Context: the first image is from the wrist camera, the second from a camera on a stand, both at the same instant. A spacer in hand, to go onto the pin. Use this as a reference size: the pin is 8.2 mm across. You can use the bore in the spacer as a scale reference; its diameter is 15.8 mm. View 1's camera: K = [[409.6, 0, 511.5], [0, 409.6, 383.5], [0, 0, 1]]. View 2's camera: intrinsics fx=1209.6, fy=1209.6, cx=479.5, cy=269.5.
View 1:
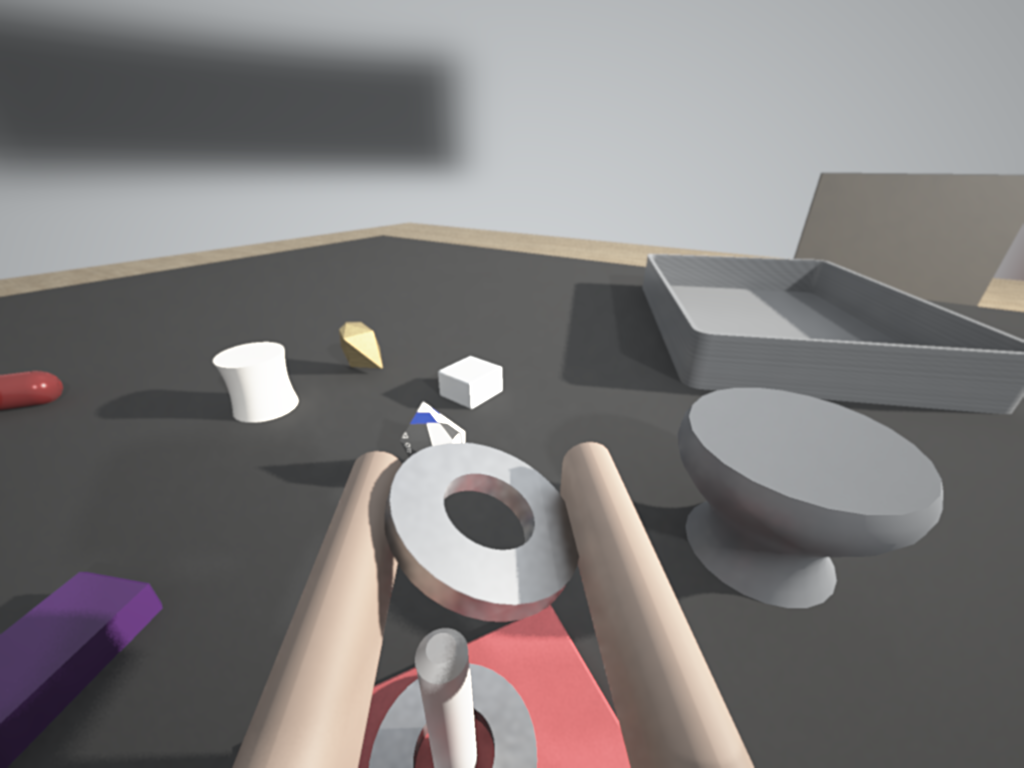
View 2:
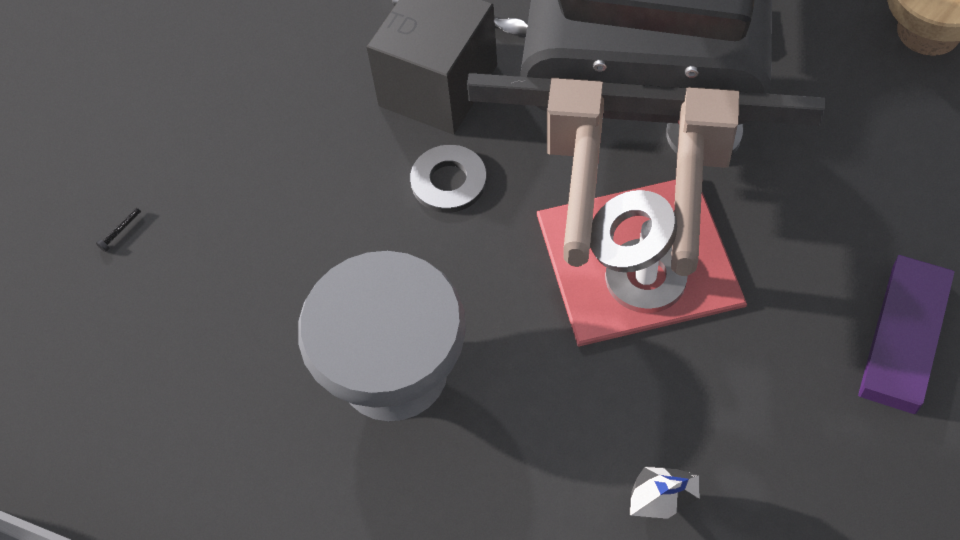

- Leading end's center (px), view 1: (481, 526)
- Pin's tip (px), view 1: (441, 647)
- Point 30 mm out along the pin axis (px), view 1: (422, 502)
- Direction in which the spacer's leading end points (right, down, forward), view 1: [-0.38, 0.82, 0.43]
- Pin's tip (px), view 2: (652, 226)
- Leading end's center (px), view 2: (634, 234)
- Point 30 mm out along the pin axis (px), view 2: (658, 180)
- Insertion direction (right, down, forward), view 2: [0.05, 0.50, 0.87]
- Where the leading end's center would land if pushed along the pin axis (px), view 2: (632, 252)
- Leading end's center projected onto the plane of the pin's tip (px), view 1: (483, 576)

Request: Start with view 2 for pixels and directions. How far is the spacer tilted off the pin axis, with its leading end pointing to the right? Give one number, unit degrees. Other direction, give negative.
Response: 22

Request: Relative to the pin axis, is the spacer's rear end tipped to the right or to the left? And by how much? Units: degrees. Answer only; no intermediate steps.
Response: 22 degrees left

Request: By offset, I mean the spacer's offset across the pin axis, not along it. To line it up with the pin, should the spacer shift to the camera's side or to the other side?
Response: the other side

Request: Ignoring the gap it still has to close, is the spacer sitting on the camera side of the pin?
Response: Yes
